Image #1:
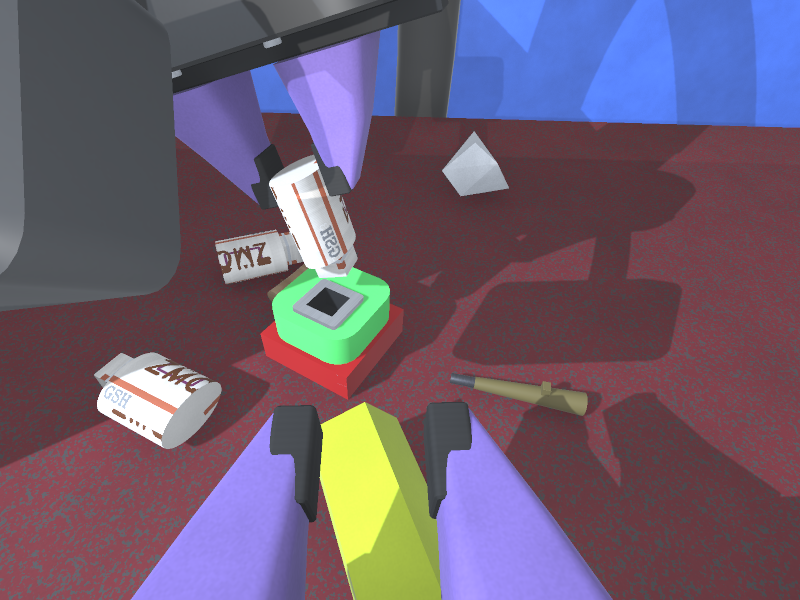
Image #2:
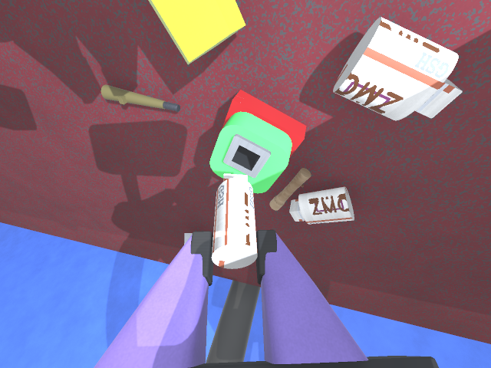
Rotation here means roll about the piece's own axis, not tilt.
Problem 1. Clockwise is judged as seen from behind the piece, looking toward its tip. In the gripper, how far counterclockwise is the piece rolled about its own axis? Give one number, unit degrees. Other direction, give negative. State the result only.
-7
